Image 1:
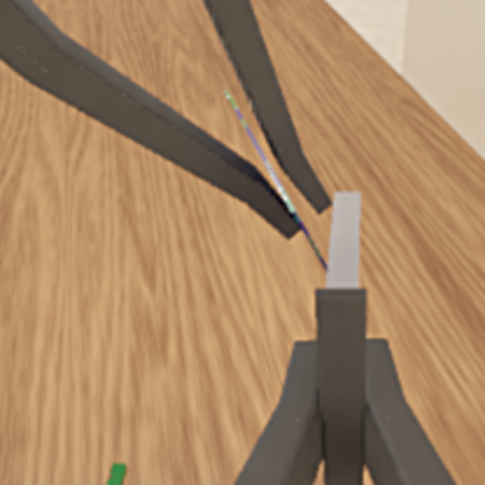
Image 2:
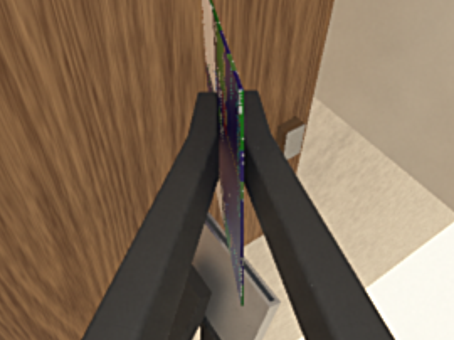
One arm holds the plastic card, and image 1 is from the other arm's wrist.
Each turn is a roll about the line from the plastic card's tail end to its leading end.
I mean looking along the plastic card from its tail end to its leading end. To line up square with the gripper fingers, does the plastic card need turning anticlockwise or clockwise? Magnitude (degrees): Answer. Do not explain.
10 degrees clockwise
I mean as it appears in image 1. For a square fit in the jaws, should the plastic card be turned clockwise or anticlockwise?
anticlockwise
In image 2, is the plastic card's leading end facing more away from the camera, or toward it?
away
